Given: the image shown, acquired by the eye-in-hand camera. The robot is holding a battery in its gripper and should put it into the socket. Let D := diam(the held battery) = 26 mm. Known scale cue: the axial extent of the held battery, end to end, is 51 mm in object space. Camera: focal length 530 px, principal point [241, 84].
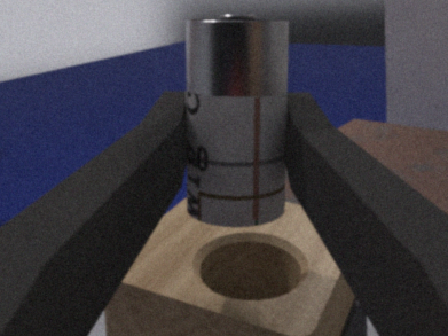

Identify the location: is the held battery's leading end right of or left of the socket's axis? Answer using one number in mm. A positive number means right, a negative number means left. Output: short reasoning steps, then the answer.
Leading end at [235, 209], socket at [250, 262]
Gap along the axis ≈ 18.4 mm
Pushed straight in, it lands at [235, 270]
Its miss has a component of 15.1 px left
Scale that way ≈ 3.59 px/mm
Offset = 15.1 / 3.59 = 4.2 mm
So: -4.2
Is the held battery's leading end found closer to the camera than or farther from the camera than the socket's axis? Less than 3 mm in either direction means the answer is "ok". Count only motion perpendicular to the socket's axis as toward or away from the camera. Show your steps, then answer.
Leading end at [235, 209], socket at [250, 262]
Gap along the axis ≈ 18.4 mm
Pushed straight in, it lands at [235, 270]
Its miss has a component of 7.9 px closer to the camera
Scale that way ≈ 2.12 px/mm
Offset = 7.9 / 2.12 = 3.7 mm
So: closer
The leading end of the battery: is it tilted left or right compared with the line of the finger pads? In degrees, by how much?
0 degrees
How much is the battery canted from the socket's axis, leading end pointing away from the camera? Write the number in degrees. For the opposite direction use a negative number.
-8
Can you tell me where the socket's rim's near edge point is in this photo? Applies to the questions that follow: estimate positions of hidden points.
[250, 295]
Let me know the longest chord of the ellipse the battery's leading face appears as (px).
97 px
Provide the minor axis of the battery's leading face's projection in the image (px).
34 px
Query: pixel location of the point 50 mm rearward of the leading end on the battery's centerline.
[237, 20]
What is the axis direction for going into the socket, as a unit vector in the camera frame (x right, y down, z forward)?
[-0.01, 0.97, 0.26]
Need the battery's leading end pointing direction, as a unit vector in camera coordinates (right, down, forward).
[-0.01, 0.99, 0.12]
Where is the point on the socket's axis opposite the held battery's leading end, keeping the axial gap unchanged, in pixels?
[251, 203]
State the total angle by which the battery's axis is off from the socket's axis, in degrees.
8 degrees
